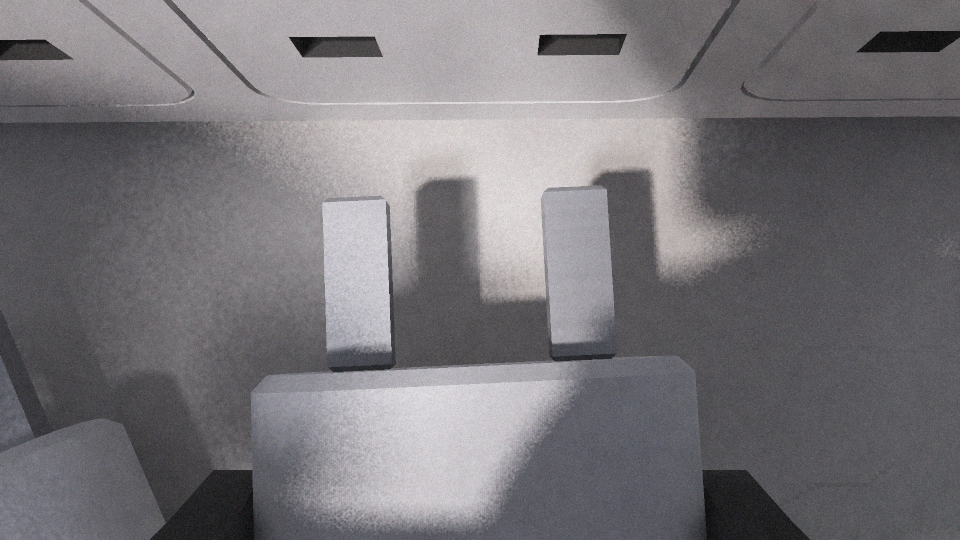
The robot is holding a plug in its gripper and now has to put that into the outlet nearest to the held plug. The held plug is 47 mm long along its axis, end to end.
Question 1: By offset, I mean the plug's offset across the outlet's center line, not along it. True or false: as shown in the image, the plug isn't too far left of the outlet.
True

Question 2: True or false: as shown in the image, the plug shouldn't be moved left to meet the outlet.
False

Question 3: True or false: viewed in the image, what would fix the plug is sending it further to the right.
False

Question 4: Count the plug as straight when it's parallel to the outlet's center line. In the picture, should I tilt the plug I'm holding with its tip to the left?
No

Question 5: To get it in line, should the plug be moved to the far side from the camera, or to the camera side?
To the camera side, 11.0 mm.

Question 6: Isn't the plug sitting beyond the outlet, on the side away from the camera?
Yes

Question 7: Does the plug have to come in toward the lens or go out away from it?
in
